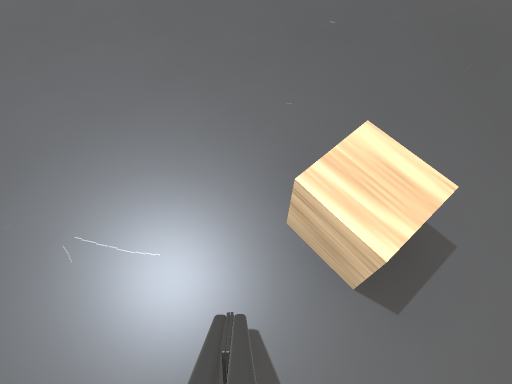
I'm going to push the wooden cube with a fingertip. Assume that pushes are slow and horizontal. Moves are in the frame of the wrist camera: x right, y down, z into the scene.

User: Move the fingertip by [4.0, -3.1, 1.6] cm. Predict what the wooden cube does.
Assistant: It slides along with almost no turn.

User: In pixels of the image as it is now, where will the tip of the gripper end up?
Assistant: [330, 238]
